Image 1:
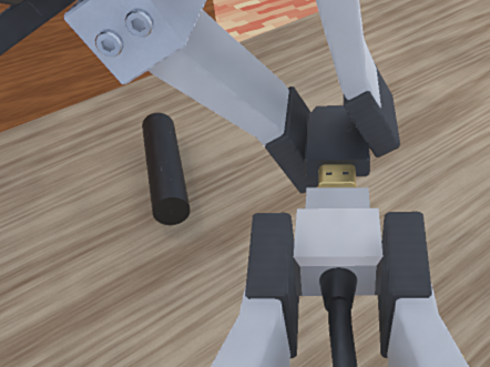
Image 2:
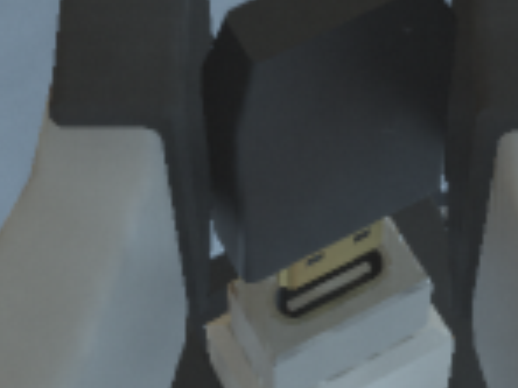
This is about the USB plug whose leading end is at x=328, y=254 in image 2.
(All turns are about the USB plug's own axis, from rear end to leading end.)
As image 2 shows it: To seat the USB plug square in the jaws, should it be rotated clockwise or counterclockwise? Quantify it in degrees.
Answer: 30° clockwise
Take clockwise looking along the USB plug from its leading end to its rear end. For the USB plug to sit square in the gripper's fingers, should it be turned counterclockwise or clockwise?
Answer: counterclockwise
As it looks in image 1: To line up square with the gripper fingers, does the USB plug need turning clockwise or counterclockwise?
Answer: counterclockwise
